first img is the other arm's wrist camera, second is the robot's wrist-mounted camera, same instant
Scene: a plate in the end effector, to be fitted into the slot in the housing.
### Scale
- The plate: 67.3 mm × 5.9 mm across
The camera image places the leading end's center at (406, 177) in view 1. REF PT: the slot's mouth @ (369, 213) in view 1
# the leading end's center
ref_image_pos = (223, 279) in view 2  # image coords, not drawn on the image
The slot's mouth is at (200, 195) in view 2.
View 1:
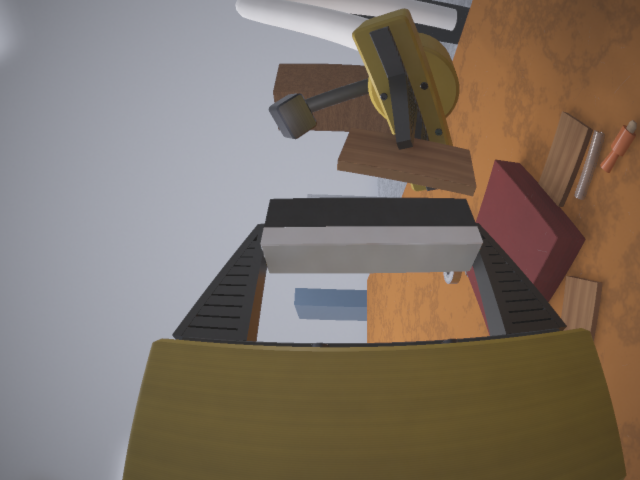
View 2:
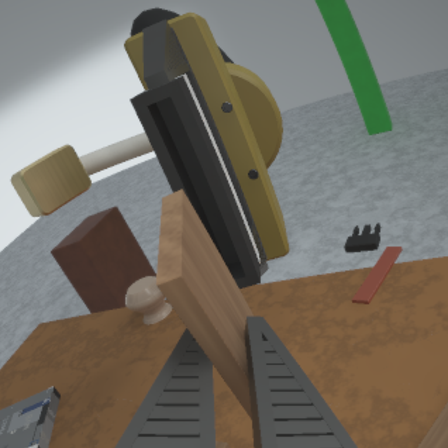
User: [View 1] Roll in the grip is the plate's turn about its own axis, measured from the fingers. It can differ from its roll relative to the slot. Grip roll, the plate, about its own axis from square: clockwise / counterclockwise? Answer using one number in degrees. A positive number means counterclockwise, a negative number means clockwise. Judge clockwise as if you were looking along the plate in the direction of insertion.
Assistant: 27
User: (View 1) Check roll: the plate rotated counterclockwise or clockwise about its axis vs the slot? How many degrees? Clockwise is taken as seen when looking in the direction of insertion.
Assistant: Counterclockwise, 3 degrees
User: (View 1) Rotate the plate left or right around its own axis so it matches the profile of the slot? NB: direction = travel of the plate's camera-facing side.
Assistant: Left
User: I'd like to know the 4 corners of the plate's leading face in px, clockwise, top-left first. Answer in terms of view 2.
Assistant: (162, 197), (182, 188), (268, 343), (252, 348)
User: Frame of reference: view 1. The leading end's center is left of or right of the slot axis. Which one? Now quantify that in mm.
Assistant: Right, 19 mm
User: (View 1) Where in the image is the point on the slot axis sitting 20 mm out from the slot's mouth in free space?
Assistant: (366, 182)
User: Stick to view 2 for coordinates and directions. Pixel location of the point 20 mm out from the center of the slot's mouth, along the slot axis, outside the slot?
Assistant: (195, 216)
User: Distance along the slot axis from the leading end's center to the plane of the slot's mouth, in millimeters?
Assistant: 27 mm
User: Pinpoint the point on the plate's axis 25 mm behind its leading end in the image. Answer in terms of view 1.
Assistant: (409, 151)
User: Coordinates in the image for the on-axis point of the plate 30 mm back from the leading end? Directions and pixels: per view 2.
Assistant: (229, 355)
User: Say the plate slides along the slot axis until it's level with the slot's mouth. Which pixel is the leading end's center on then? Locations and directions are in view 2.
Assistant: (226, 243)
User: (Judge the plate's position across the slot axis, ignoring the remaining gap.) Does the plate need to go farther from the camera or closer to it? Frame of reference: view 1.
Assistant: Closer to the camera, by 6 mm.
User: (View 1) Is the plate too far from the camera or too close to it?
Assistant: Too far from the camera, by 6 mm.
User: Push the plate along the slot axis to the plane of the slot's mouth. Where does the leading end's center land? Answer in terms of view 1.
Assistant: (416, 216)
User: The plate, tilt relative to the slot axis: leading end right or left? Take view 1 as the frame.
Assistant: Left
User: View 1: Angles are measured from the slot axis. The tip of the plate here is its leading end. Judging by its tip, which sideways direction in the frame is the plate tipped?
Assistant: Left
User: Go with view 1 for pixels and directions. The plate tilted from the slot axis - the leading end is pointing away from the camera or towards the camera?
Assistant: Towards
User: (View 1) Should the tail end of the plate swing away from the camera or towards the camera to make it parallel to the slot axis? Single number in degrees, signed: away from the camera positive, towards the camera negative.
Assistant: -5
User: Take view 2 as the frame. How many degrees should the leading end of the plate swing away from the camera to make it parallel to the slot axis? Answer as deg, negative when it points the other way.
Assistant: 10
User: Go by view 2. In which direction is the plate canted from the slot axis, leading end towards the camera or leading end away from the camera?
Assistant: Towards
